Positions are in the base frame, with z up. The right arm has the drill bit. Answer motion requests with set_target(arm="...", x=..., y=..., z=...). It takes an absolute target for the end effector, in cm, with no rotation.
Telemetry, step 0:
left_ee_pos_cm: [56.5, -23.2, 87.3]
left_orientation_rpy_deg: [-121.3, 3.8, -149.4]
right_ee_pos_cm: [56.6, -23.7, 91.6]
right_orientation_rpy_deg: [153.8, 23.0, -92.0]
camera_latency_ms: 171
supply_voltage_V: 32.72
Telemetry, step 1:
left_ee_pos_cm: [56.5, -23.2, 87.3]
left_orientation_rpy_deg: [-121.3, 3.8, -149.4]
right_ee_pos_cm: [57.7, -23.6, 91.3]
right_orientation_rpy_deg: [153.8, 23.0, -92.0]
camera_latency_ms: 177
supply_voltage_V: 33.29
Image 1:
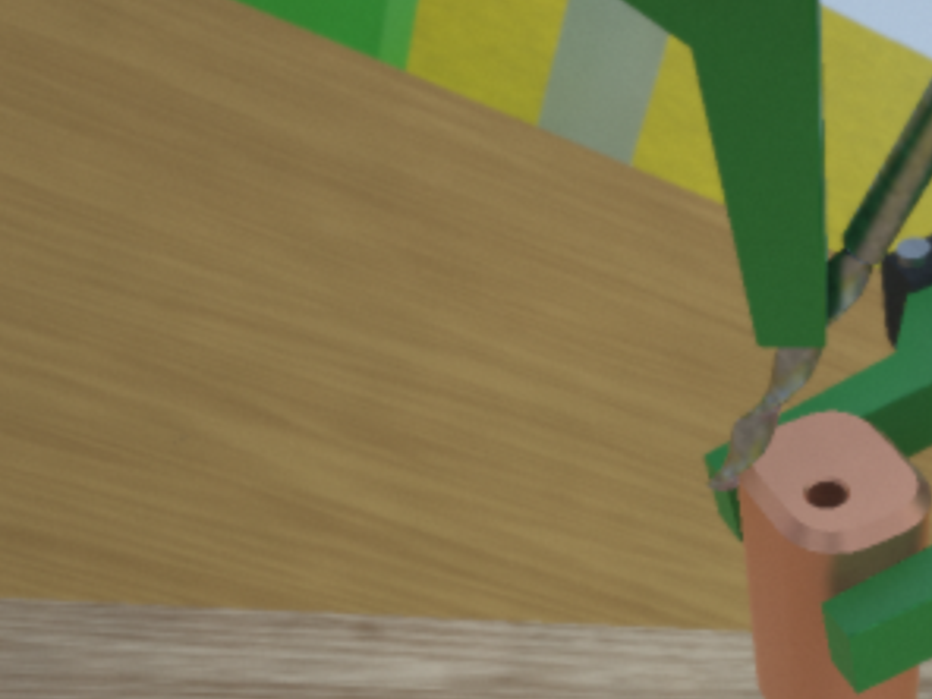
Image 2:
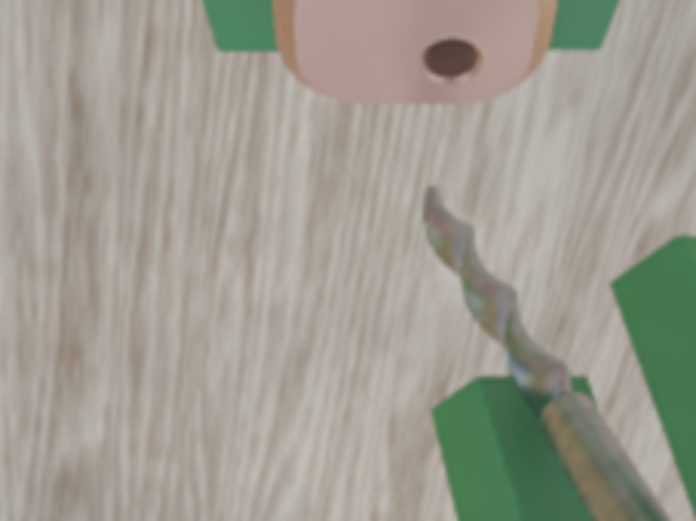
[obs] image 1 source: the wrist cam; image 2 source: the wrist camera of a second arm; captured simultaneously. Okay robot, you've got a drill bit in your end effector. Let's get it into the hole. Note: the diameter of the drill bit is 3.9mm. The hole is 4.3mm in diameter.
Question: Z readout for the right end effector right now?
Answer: 91.3
